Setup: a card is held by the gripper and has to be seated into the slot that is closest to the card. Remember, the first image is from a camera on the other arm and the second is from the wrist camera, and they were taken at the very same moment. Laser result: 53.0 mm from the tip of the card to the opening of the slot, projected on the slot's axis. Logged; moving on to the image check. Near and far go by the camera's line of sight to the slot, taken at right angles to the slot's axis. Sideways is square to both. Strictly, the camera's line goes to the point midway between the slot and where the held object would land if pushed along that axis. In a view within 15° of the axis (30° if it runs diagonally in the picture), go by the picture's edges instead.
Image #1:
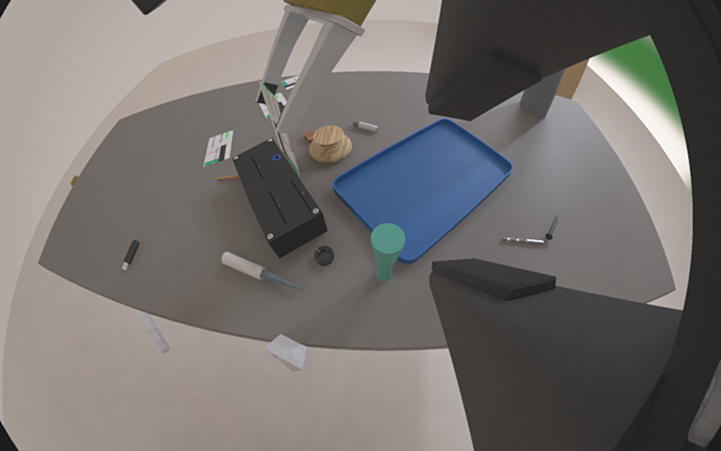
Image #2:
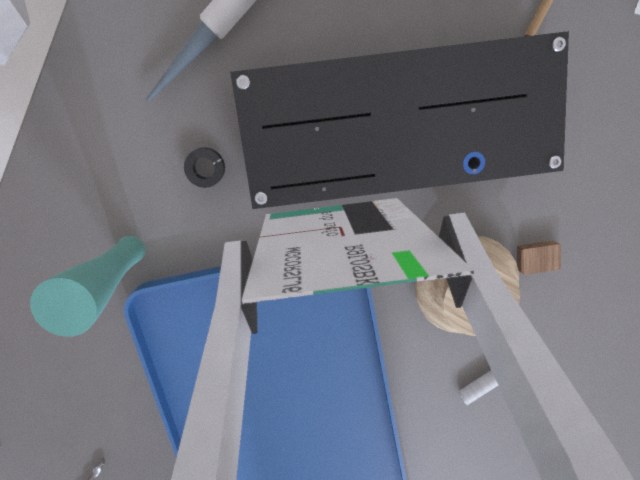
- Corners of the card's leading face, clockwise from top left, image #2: (269, 213), (393, 198), (393, 200), (269, 215)
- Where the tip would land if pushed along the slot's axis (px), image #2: (324, 185)

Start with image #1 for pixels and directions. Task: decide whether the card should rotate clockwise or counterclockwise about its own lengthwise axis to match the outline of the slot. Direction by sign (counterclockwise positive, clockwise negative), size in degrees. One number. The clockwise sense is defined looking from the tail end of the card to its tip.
0
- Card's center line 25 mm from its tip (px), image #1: (284, 143)
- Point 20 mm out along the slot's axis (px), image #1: (296, 183)
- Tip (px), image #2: (331, 207)
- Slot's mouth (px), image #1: (300, 194)
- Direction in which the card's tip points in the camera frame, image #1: [0.04, 0.53, 0.84]
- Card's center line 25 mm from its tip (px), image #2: (336, 222)
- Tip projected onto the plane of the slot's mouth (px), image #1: (301, 193)
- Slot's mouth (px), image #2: (323, 181)
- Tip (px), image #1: (290, 161)
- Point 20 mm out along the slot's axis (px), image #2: (325, 188)
